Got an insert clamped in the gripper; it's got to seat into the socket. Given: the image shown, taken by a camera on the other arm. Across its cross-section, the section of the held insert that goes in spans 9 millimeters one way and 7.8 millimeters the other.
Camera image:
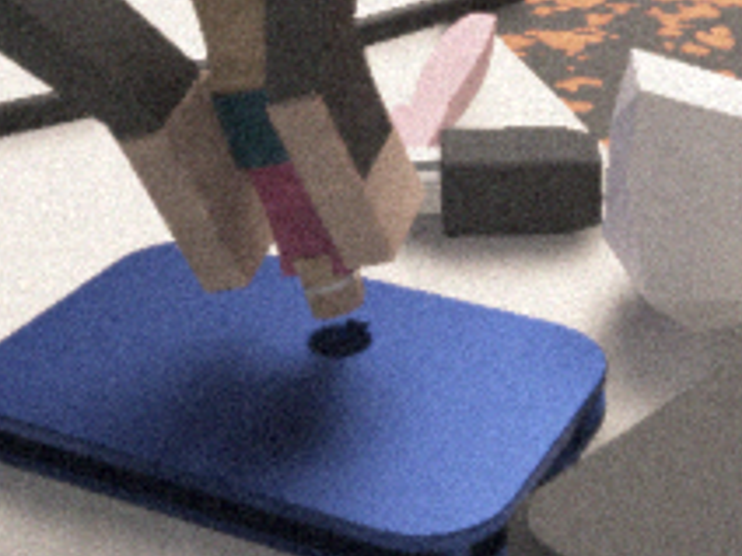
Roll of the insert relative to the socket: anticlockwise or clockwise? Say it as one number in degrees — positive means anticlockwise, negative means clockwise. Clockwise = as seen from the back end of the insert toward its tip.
-8
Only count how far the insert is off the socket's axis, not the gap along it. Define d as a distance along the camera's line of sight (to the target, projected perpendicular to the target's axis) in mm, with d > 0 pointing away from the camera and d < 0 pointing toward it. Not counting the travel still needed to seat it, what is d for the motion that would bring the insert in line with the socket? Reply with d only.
1.9
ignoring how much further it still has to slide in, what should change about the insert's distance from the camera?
make it farther
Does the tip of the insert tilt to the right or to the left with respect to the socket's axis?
Right
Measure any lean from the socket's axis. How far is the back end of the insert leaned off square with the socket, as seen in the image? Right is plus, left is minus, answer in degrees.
-14°
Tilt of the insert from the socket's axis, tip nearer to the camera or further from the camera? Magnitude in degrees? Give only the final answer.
13° nearer
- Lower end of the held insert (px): (339, 309)
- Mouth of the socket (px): (339, 340)
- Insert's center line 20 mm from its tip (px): (293, 176)
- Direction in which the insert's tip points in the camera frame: [0.26, 0.90, 0.34]
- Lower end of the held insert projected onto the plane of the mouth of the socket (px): (341, 346)
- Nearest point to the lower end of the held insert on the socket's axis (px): (336, 302)
